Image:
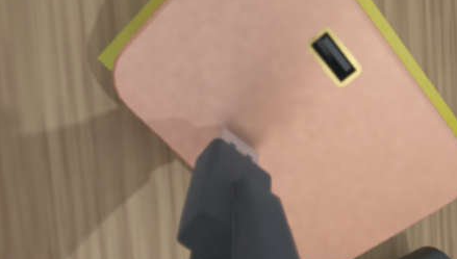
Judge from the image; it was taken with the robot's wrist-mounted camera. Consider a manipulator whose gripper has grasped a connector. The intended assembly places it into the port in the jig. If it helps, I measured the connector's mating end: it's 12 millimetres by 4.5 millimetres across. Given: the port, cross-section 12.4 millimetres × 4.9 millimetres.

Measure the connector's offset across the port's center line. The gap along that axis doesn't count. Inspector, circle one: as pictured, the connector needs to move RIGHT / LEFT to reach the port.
Right

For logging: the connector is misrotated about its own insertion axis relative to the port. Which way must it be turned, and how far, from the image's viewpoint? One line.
clockwise 9 degrees

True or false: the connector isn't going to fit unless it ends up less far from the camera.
True

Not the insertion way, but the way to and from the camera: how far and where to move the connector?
20.9 mm closer to the camera

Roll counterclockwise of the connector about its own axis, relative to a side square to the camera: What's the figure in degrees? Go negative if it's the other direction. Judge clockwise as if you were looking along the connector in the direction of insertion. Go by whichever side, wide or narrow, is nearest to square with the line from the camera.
-31

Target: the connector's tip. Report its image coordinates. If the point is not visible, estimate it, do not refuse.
(237, 146)

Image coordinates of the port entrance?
(334, 57)

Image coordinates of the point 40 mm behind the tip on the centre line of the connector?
(224, 238)

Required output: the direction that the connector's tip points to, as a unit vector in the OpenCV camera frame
[0.08, -0.59, 0.81]

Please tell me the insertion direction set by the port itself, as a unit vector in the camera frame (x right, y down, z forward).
[0.08, -0.59, 0.81]

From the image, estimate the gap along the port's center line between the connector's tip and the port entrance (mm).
2.6 mm

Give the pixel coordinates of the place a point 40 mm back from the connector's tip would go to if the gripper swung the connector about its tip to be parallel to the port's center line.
(224, 238)

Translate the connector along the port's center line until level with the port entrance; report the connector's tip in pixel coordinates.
(237, 142)
